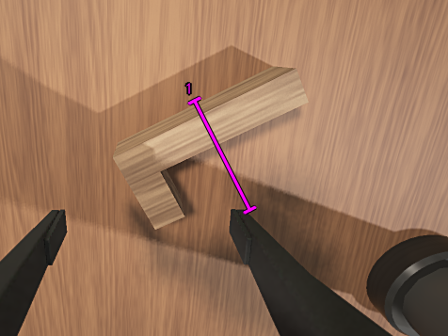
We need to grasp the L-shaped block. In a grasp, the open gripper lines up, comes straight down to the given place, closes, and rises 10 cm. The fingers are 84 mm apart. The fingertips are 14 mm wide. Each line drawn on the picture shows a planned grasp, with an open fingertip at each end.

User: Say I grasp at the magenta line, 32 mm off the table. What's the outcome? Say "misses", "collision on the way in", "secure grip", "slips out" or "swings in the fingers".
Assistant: misses
